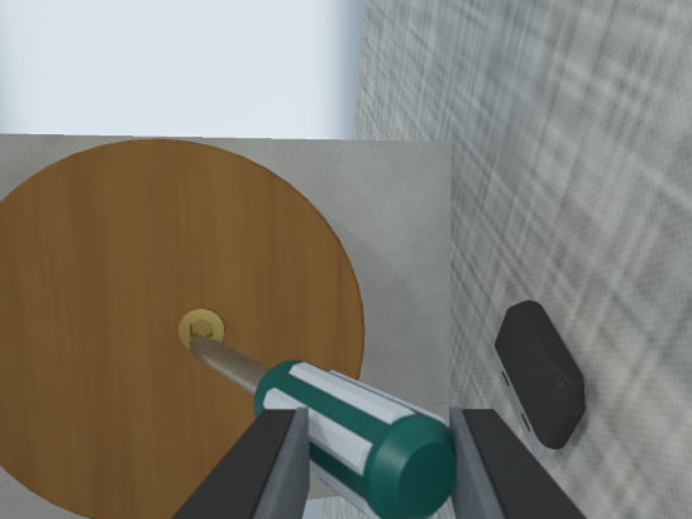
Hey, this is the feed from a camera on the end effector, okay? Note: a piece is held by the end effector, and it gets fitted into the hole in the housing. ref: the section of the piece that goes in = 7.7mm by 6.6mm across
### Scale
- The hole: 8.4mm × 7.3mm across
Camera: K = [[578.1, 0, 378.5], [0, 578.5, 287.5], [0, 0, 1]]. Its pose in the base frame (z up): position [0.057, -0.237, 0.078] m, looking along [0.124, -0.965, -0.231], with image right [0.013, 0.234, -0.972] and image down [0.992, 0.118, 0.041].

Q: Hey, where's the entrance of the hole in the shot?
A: [201, 330]

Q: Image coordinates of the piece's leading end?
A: [200, 345]

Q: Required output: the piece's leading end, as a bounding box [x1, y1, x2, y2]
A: [190, 335, 209, 355]

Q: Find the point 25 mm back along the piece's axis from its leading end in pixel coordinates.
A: [227, 361]

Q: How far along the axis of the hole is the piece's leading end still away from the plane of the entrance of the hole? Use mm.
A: Can't tell exactly from nearly end-on: probably 5 to 26 mm. A side view would settle it.

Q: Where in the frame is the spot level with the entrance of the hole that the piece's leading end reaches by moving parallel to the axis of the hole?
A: [201, 339]

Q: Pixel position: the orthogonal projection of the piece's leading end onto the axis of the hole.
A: [199, 336]

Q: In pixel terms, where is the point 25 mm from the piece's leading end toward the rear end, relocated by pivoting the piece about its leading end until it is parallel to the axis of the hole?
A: [194, 366]

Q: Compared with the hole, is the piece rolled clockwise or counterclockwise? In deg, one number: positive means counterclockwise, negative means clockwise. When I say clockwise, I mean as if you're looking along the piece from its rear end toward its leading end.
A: 0

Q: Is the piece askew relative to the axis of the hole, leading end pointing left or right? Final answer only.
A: left

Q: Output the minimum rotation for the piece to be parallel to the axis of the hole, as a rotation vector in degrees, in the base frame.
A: [20, 0, -1]

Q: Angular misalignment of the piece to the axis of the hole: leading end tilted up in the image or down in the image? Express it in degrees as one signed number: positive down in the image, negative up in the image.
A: 1

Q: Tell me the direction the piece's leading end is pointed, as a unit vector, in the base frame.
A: [0.00, -0.94, 0.35]

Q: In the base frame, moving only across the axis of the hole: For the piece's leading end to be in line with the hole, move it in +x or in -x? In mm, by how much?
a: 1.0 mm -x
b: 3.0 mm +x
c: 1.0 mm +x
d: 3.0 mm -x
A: d

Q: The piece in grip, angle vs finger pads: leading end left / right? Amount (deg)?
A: left, 34°

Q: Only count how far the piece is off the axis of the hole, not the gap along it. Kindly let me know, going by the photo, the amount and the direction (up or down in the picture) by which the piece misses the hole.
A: Down, 3.0 mm

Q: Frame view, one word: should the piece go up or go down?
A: up
